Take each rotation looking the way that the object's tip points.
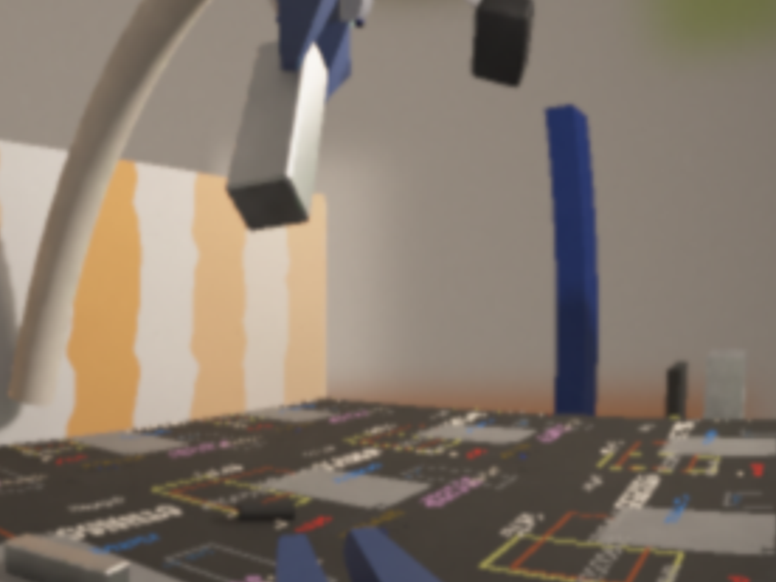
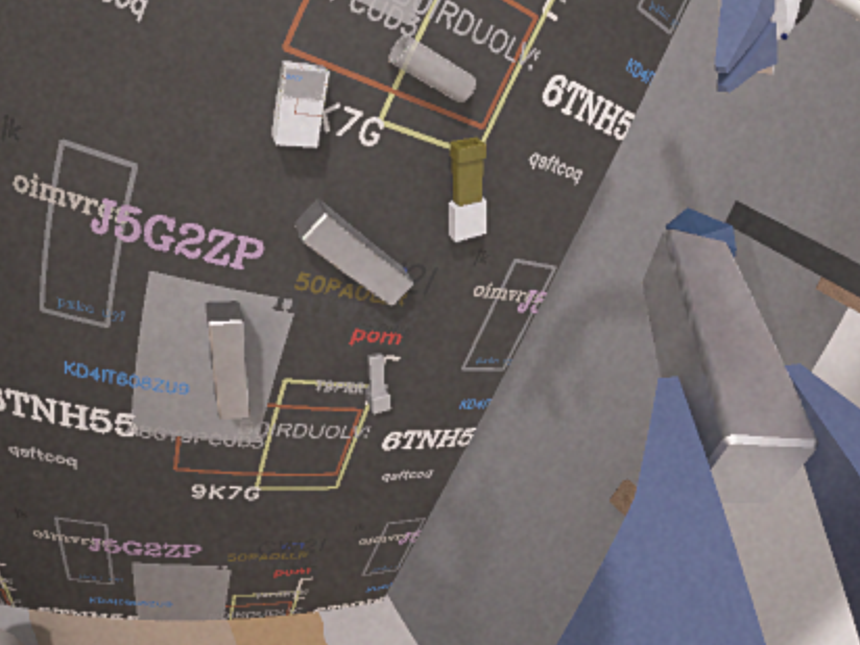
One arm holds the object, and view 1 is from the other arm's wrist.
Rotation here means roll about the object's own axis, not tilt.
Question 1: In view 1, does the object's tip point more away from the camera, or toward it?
Toward
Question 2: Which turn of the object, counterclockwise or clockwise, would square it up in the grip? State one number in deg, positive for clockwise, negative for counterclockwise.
-17
